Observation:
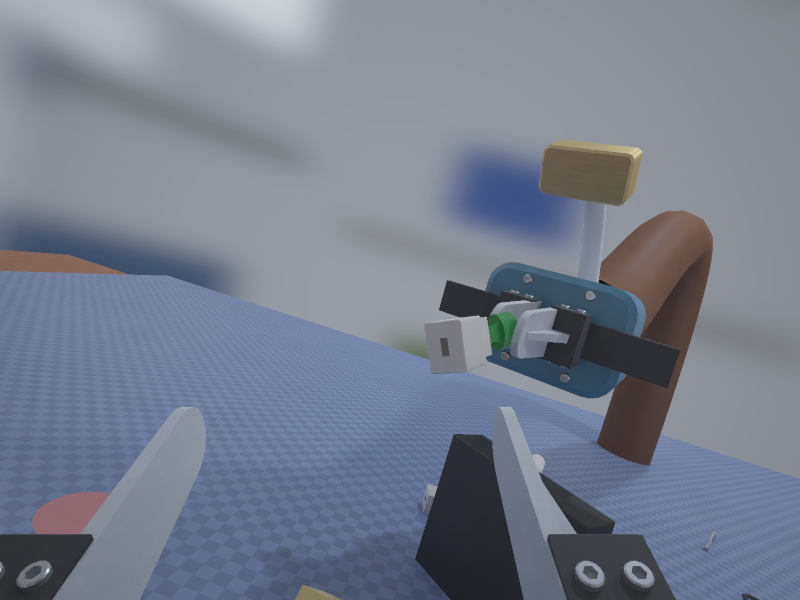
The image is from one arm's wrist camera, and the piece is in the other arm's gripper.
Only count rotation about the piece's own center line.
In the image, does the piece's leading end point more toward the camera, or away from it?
toward
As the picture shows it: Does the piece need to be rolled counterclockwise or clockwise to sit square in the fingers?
clockwise
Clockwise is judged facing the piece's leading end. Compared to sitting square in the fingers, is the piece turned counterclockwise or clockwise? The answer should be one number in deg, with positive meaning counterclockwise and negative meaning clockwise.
+24
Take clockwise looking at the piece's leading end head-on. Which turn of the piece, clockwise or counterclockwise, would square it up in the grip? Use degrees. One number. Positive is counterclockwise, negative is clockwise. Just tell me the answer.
-24
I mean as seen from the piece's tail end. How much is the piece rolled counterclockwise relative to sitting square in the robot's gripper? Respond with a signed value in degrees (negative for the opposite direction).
-24
